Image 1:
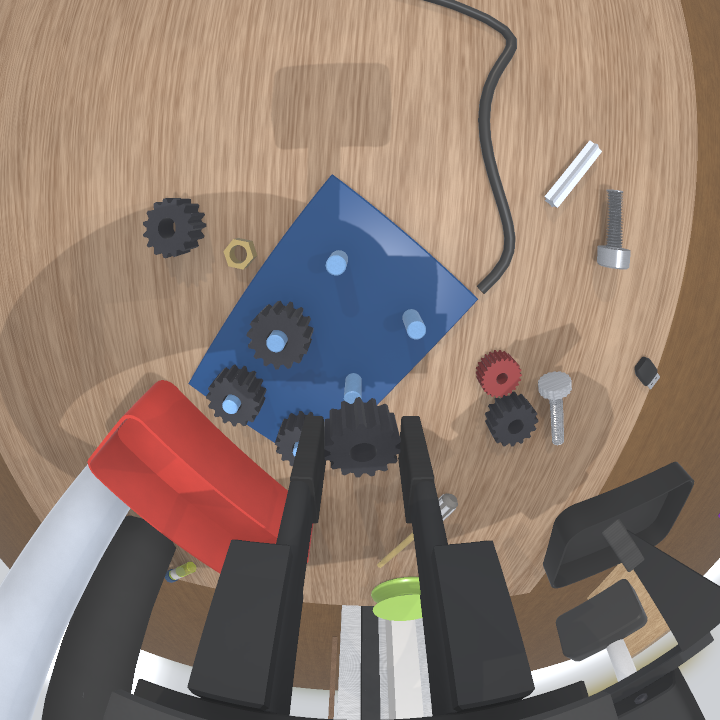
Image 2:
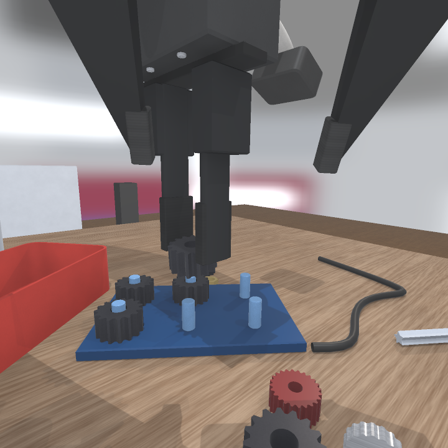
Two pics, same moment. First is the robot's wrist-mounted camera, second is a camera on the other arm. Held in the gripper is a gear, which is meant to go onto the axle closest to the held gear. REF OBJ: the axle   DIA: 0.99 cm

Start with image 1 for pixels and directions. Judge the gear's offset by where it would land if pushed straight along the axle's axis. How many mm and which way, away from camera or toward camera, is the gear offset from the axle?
2.1 mm toward the camera.

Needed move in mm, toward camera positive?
-2.1 mm

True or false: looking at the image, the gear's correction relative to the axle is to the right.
False

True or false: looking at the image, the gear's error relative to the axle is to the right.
True

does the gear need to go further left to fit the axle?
yes

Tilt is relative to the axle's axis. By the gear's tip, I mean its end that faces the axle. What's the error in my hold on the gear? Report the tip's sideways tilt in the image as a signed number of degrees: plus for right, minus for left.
-5°

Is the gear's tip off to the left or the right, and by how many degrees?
The left, 5°

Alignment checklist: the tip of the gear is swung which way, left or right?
left

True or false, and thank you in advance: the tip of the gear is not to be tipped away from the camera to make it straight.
False
